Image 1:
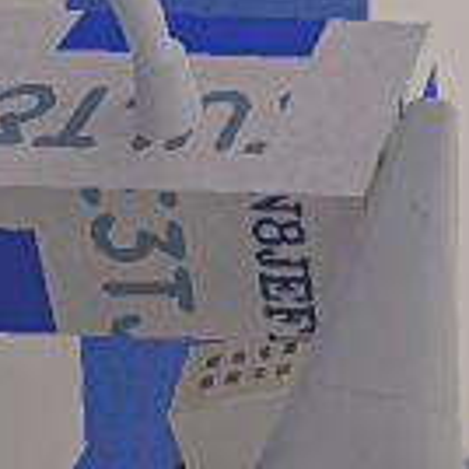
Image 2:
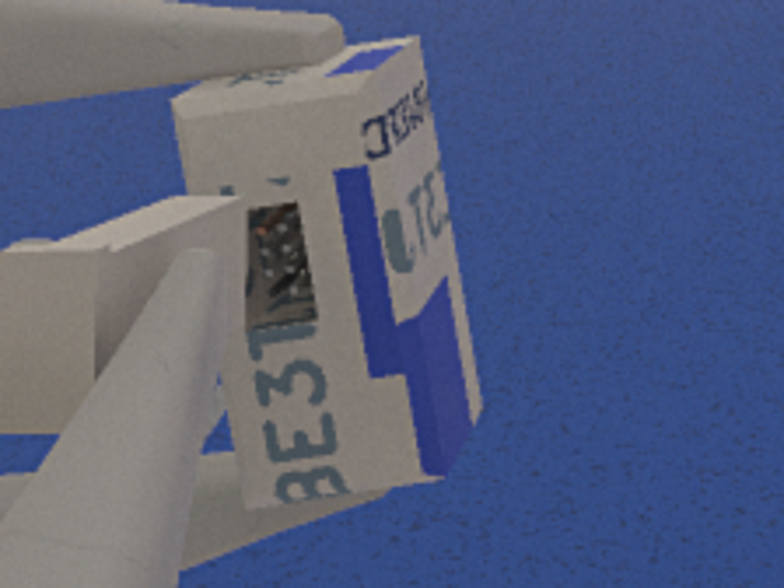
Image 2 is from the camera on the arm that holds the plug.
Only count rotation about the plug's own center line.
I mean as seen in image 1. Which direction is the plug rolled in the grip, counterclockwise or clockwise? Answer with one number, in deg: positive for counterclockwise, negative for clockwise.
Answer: -5

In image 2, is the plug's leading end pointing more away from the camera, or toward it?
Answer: Away

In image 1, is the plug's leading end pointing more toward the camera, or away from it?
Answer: Toward

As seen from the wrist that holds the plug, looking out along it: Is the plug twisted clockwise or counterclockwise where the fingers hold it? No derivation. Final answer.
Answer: Counterclockwise
